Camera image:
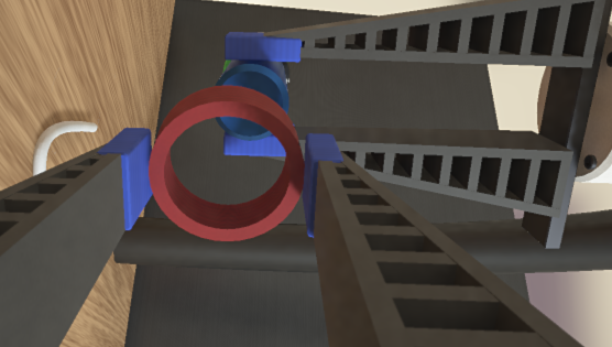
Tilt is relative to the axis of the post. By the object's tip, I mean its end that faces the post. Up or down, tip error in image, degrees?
Up 8°
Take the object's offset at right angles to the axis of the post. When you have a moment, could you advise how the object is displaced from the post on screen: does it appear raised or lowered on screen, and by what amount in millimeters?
Lowered, 13.0 mm
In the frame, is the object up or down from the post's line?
It's down from the line in the frame.
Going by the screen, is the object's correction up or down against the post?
The correction is up on the screen.
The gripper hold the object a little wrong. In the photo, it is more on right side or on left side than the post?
Left side
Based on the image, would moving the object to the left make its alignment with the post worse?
Yes
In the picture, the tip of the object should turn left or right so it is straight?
right
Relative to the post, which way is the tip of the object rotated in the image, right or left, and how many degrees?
Left, 4 degrees
